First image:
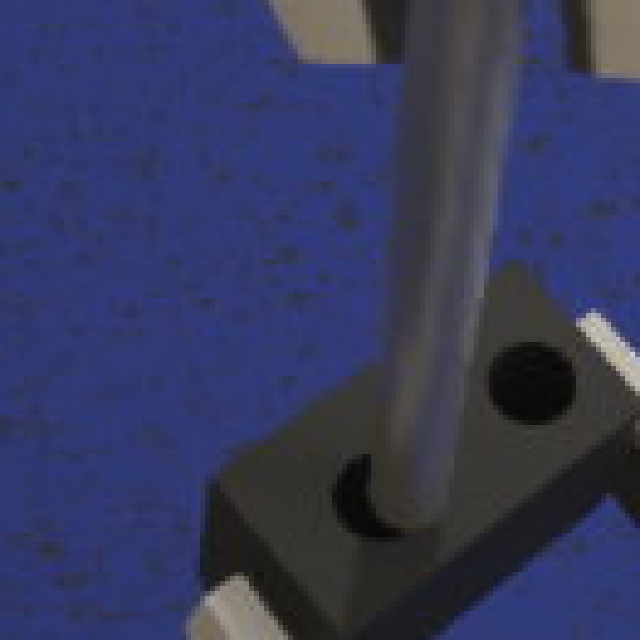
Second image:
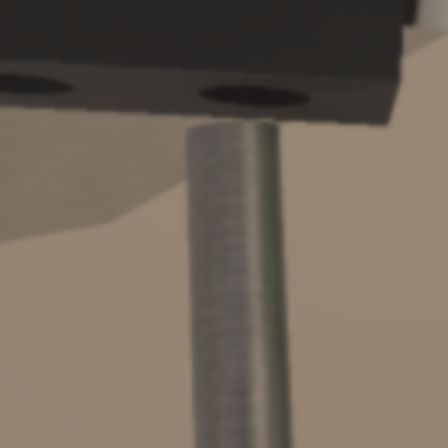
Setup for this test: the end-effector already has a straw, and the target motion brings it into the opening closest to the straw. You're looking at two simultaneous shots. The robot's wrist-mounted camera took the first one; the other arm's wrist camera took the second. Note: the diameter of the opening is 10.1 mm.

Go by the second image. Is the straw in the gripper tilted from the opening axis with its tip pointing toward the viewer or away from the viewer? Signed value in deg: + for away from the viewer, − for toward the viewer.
+1
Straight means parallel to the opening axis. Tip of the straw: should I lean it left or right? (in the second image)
Right.
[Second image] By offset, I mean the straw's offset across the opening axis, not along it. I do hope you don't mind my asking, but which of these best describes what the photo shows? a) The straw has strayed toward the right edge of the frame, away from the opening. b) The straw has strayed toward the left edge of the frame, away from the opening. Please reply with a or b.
b
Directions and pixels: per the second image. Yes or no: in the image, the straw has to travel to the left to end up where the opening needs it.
No
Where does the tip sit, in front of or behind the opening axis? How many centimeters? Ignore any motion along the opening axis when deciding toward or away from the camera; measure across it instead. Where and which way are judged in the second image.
in front, 0.2 cm
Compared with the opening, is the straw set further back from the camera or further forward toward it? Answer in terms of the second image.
Further forward
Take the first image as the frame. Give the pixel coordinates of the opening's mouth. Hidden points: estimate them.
(380, 496)
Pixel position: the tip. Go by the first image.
(409, 490)
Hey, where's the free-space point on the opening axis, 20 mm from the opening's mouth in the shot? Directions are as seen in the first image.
(400, 425)
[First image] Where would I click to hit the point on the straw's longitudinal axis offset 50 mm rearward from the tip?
(428, 335)
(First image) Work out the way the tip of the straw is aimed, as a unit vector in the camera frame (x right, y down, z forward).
[-0.20, 0.44, 0.88]
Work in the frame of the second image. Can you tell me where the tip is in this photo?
(232, 129)
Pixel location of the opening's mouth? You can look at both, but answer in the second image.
(254, 96)
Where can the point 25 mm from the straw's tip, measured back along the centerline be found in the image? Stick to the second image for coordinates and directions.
(243, 425)
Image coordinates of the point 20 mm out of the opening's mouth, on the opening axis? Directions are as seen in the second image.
(238, 325)
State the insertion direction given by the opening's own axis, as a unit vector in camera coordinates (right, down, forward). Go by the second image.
[0.04, -0.95, 0.29]
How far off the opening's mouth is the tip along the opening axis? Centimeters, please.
0.3 cm
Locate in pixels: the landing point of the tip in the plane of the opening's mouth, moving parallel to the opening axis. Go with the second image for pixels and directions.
(235, 91)
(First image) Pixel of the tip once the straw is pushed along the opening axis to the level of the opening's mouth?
(405, 502)
